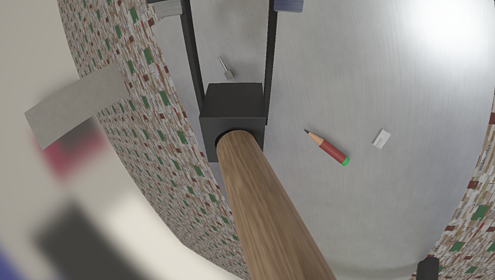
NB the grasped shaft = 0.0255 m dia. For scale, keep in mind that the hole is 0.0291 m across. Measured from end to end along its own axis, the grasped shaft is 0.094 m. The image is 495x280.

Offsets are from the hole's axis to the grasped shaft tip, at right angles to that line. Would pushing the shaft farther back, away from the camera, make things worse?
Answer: No
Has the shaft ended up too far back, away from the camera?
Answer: No
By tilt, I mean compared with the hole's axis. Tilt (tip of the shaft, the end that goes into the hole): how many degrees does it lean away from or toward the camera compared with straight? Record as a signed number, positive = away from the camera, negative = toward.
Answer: 17.0°
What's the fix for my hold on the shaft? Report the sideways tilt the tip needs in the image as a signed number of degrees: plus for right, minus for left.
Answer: 13.3°
